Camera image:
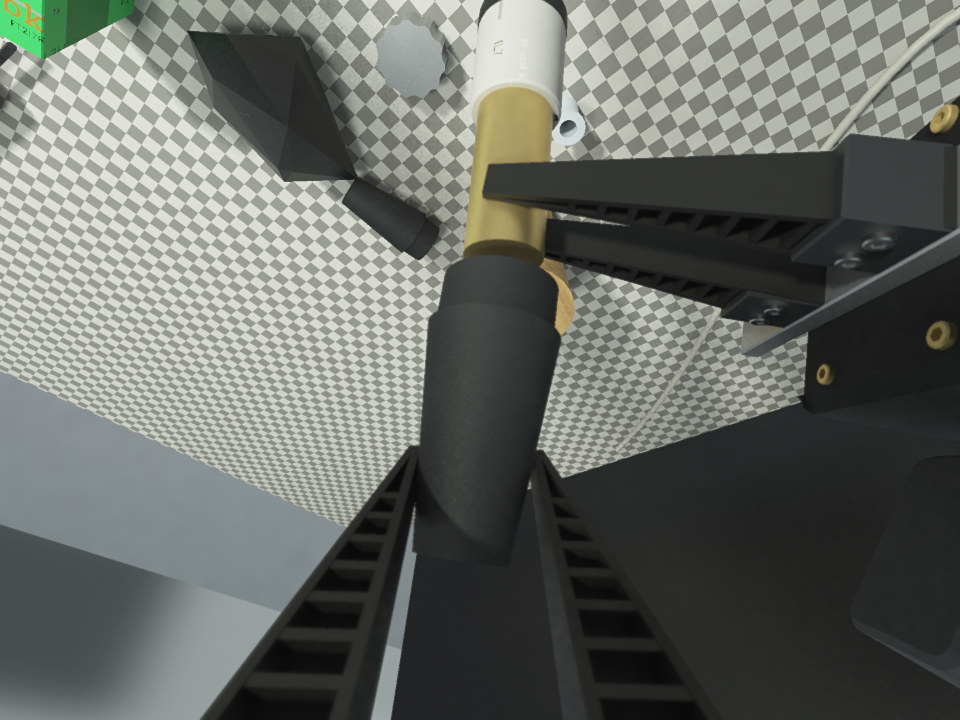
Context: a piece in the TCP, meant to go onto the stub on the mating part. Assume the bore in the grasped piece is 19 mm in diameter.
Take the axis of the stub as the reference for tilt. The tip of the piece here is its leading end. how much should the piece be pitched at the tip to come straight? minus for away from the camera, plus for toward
+7°

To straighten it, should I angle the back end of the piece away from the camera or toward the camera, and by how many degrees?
Away from the camera, 7 degrees

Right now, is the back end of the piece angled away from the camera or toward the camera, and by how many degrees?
Toward the camera, 7 degrees

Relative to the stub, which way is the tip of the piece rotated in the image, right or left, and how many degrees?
Right, 3 degrees

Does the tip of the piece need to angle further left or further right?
Further left

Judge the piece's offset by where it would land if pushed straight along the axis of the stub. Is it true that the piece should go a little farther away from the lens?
No
